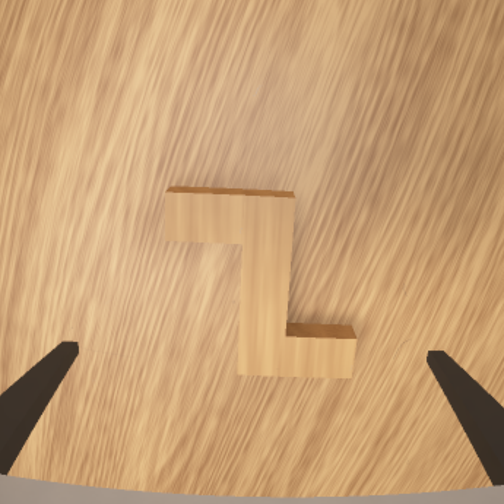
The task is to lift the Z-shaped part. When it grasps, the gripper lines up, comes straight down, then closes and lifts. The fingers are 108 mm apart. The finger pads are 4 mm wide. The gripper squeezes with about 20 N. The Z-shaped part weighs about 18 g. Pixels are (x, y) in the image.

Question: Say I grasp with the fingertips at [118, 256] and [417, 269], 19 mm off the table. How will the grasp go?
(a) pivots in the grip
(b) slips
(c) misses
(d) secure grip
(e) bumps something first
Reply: c
